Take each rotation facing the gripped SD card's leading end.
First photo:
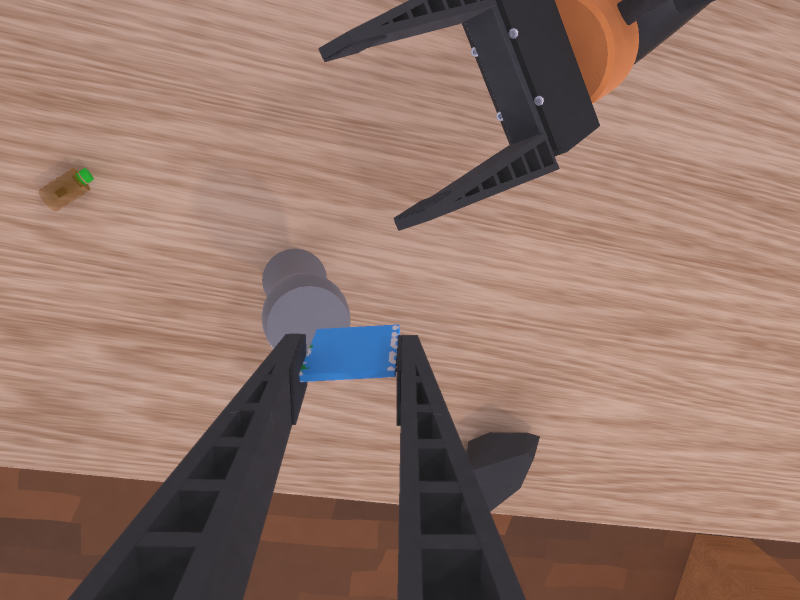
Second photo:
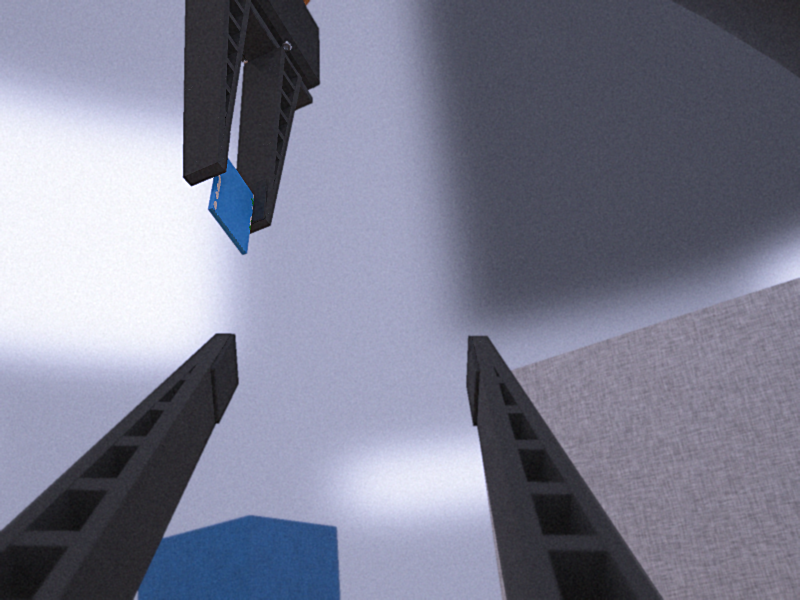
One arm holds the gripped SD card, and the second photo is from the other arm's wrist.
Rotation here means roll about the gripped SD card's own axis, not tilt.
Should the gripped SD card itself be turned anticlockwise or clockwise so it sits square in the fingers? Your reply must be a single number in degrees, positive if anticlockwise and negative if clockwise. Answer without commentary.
5
